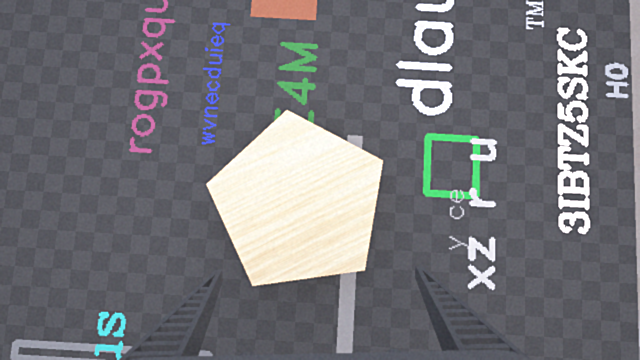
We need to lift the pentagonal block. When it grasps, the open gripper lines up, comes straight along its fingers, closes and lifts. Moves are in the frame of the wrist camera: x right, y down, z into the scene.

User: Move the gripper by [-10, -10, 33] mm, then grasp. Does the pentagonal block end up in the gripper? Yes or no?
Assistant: Yes

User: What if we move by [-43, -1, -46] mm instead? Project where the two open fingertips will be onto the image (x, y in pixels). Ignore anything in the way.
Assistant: [32, 307] and [300, 302]

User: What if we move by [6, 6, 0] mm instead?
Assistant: [237, 290] and [430, 286]

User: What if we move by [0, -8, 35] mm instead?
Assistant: [239, 240] and [398, 237]

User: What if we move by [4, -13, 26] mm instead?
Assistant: [243, 232] and [410, 229]

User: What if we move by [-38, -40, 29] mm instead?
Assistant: [152, 173] and [316, 170]

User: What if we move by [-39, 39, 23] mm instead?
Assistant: [145, 351] and [315, 348]

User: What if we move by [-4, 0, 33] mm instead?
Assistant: [230, 259] and [391, 256]
